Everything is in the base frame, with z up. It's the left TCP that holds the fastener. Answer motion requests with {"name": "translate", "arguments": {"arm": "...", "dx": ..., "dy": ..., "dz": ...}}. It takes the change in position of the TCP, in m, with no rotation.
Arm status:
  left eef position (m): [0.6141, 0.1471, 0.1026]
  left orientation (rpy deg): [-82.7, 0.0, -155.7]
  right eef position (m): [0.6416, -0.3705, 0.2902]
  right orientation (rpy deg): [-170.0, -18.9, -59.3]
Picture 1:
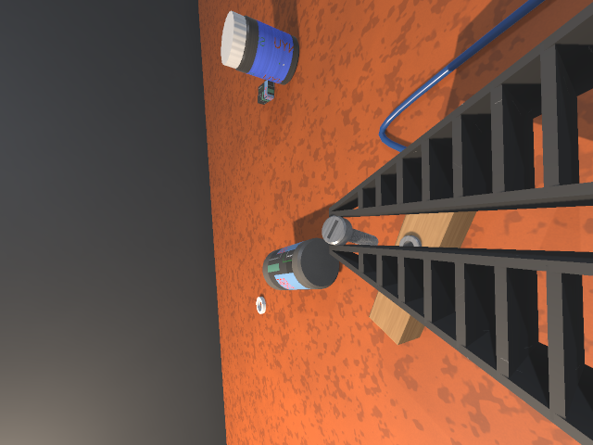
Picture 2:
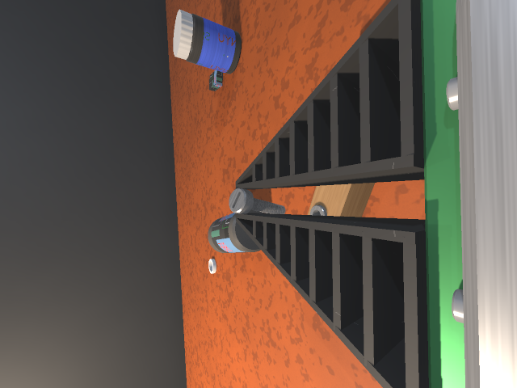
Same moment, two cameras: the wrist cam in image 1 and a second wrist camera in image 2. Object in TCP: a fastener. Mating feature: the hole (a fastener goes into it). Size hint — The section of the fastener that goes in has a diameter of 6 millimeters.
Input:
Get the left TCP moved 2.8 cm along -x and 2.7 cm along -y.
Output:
{"name": "translate", "arguments": {"arm": "left", "dx": -0.0280, "dy": -0.0270, "dz": 0.0000}}
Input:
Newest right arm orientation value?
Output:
[-170.0, -18.9, -59.3]
